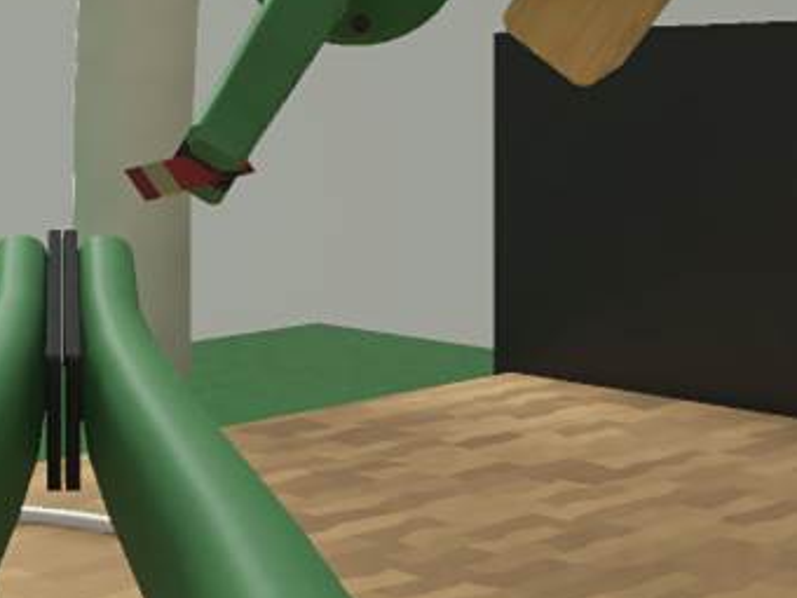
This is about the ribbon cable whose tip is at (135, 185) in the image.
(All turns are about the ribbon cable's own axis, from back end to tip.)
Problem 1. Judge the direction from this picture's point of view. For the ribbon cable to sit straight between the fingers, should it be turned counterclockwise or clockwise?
counterclockwise
